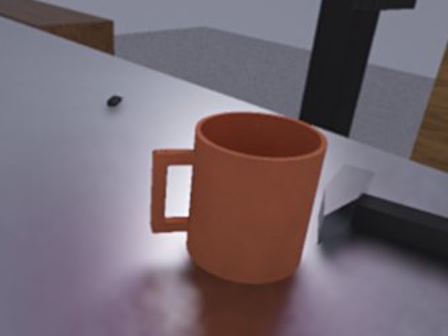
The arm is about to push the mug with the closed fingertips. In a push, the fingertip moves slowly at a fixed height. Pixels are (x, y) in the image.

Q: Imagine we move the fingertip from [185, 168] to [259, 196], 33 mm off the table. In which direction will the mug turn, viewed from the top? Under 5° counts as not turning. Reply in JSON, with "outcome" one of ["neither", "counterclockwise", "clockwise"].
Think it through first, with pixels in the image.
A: In the image, it goes mostly right.
The center of mass is at [241, 202]. Projected to the push's height, it's at [240, 208].
The push's line passes above the center of mass.
Pushing right, above the center of mass, turns it clockwise.
Answer: {"outcome": "clockwise"}
